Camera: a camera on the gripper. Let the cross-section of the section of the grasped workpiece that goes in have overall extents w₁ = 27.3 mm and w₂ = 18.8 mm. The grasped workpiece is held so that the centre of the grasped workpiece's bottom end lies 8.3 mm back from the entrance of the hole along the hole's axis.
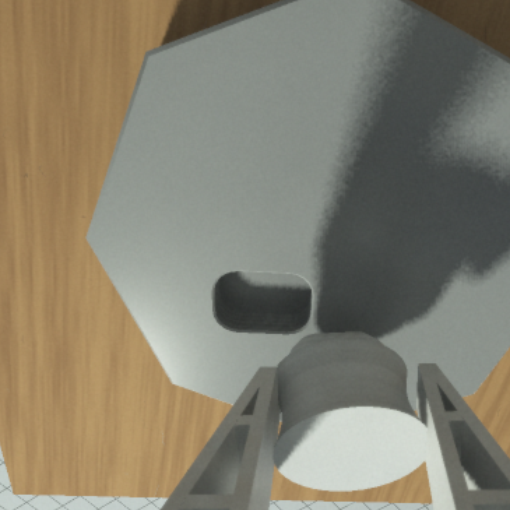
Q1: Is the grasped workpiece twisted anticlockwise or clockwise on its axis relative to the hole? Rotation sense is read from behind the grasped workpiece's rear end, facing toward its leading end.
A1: Anticlockwise
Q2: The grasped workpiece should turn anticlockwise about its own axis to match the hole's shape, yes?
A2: No
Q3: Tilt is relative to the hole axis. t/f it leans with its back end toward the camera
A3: false
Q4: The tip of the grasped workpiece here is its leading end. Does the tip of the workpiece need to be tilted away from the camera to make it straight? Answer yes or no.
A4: yes
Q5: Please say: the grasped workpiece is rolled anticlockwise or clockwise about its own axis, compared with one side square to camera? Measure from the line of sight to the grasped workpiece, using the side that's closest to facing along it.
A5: Clockwise
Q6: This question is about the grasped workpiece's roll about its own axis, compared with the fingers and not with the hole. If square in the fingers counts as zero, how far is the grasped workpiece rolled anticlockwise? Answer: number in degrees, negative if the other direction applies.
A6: -3.3
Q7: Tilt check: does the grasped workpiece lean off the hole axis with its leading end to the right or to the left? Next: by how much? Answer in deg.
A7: Left, 4.6°
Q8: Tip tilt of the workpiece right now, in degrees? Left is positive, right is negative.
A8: +4.6°
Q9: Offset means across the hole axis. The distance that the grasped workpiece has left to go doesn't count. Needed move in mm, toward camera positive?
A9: 11.3 mm
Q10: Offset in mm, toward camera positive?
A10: -11.3 mm
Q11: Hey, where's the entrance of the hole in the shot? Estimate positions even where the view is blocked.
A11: (263, 303)
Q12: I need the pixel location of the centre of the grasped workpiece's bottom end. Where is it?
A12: (335, 354)
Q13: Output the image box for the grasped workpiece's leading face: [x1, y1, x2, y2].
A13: [295, 331, 374, 377]
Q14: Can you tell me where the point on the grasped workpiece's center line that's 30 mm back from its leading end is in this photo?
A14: (349, 430)
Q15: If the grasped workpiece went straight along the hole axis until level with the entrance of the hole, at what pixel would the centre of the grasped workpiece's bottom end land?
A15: (334, 338)
